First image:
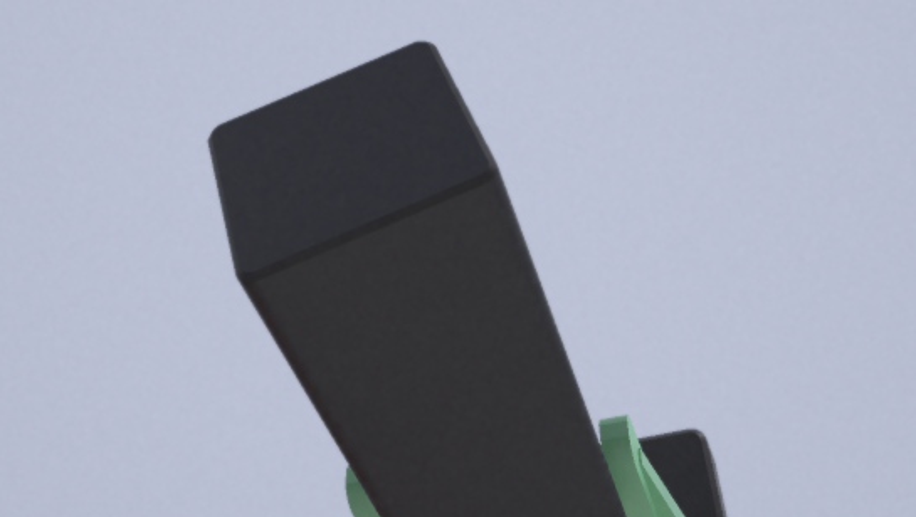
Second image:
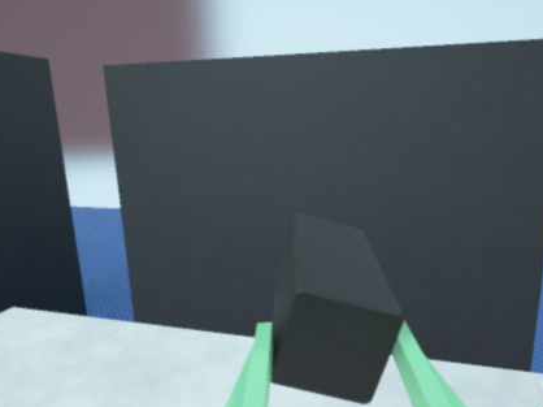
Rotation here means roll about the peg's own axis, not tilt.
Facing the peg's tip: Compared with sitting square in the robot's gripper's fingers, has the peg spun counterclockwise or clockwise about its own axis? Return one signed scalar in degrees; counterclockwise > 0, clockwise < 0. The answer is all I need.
17
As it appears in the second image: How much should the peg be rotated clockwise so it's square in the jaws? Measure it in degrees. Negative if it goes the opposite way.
-17
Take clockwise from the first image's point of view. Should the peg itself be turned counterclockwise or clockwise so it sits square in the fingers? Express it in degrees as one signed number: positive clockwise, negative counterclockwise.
17
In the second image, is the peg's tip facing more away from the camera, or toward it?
Away
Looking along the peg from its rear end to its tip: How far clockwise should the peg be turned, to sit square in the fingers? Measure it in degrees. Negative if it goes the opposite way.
-17
